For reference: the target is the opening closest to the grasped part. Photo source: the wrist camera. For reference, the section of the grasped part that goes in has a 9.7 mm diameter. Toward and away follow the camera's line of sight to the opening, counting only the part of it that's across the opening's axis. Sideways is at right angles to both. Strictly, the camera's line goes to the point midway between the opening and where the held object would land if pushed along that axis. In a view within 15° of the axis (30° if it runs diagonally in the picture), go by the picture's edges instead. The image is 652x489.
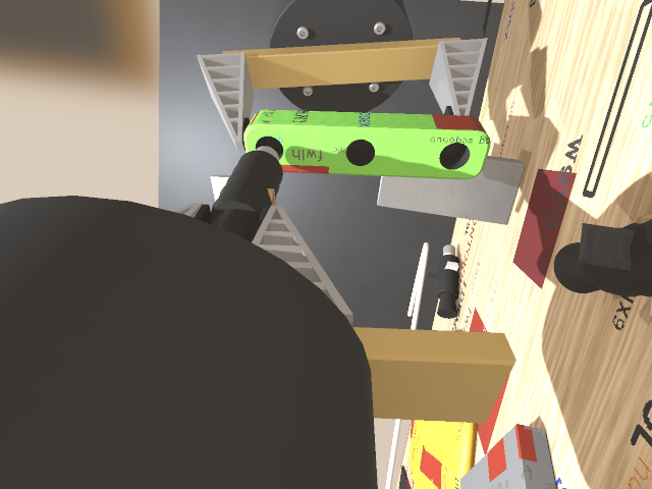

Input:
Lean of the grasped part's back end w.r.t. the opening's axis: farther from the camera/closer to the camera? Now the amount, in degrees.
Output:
Closer, 5°
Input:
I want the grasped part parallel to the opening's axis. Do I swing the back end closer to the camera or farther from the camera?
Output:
Farther
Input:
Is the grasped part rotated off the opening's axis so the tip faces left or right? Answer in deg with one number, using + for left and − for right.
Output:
0
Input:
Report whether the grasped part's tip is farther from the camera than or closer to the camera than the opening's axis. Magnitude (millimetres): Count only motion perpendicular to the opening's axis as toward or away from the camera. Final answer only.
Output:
Farther, 0.3 mm
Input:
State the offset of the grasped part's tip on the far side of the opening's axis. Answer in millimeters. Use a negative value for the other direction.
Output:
0.3
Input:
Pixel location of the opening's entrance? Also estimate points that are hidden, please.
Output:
(269, 149)
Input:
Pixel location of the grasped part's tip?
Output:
(266, 157)
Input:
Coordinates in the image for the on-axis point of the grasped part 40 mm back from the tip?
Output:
(241, 213)
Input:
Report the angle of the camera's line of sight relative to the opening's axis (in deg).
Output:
29°
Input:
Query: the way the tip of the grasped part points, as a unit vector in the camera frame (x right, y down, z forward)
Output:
[0.05, -0.59, 0.81]
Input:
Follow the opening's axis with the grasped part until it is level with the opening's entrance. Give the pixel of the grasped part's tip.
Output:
(269, 150)
